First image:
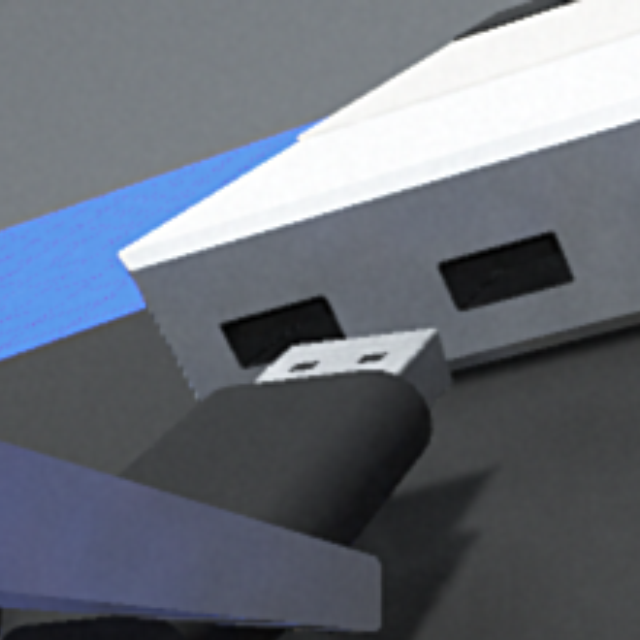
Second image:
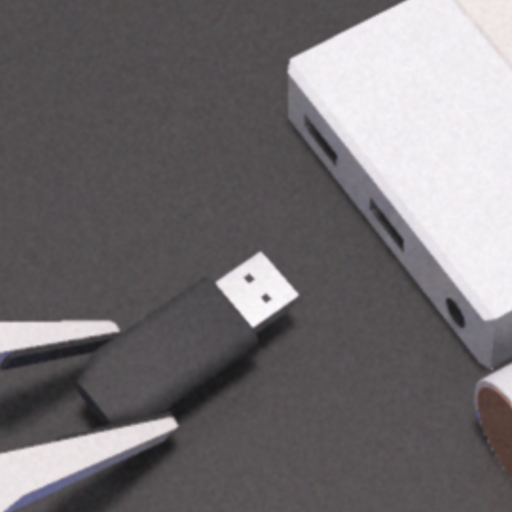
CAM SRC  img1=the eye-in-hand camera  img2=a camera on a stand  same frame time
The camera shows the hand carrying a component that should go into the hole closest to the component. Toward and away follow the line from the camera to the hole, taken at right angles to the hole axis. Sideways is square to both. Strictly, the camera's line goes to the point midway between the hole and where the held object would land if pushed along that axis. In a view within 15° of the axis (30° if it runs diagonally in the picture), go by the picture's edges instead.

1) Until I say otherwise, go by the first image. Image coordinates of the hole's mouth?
(505, 272)
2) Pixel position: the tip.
(372, 364)
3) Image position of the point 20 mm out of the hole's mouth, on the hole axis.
(412, 359)
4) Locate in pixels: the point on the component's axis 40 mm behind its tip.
(142, 607)
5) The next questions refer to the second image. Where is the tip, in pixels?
(278, 277)
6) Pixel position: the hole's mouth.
(386, 224)
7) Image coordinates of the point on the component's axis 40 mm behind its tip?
(117, 389)
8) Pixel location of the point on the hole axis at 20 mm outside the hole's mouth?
(302, 270)
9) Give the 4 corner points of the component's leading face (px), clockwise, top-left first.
(261, 250), (299, 295), (296, 305), (258, 260)
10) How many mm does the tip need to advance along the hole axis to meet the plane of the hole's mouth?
25.5 mm
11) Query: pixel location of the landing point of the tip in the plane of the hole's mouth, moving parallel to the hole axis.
(387, 219)
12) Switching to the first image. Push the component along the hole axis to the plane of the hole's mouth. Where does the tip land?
(497, 252)
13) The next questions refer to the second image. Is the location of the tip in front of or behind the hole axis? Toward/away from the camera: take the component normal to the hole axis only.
In front
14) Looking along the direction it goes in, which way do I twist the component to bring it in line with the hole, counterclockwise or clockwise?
Twist it 9° counterclockwise.
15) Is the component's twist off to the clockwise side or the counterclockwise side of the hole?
clockwise
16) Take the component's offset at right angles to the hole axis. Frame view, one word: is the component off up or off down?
up
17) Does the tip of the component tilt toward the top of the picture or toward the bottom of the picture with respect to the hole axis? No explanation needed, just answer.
Up
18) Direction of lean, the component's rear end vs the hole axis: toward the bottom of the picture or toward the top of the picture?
Down
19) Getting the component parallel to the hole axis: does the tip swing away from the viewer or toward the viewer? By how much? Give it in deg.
Toward, 4°
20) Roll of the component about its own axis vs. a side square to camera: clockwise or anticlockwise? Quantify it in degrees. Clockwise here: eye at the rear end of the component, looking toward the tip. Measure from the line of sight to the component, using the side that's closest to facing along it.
Anticlockwise, 17°
